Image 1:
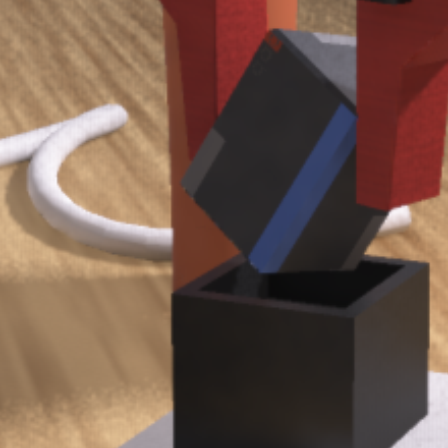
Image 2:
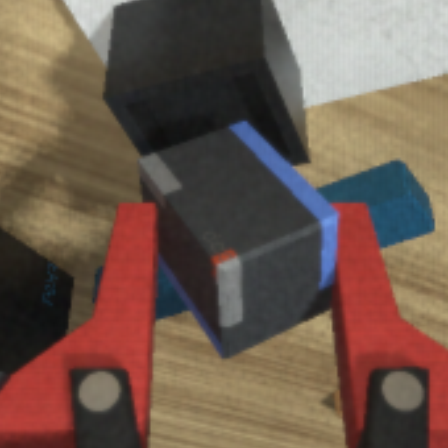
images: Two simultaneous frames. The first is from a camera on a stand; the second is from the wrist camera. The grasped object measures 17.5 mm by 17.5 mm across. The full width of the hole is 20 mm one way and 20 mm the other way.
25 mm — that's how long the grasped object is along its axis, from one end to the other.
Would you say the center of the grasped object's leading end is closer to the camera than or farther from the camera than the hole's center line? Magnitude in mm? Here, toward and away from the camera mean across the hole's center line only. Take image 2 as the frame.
farther, 4.3 mm
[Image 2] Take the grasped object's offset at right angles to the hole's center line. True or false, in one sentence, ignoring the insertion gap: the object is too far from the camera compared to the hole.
True, it is too far from the camera.
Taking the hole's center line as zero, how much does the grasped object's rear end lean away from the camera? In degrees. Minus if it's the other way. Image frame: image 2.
-13.9
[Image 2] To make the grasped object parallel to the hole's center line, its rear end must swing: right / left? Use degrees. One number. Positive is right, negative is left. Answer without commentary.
-27.8
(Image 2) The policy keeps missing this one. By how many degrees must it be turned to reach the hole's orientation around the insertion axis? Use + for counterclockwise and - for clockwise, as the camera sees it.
20.1°
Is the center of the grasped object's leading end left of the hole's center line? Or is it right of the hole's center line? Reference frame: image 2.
left
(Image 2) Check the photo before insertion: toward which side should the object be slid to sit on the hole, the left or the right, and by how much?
The right, 2.5 mm
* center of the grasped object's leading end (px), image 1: (265, 230)
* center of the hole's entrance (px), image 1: (303, 277)
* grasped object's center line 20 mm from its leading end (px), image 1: (342, 103)
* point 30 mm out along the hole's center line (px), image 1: (303, 46)
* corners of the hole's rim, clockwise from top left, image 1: (196, 290), (267, 248), (406, 265), (343, 309)
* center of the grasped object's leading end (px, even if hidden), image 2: (194, 183)
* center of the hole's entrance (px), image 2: (211, 132)
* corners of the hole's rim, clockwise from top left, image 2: (124, 105), (253, 72), (292, 157), (174, 183)
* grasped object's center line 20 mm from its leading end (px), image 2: (262, 267)
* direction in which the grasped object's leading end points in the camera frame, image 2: [-0.47, -0.49, 0.74]
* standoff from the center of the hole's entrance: 6.6 mm
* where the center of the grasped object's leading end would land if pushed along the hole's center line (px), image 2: (194, 149)
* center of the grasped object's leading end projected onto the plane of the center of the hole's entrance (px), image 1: (265, 280)
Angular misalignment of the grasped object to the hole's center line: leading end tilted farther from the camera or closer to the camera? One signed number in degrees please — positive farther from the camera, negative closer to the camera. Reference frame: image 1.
12.4
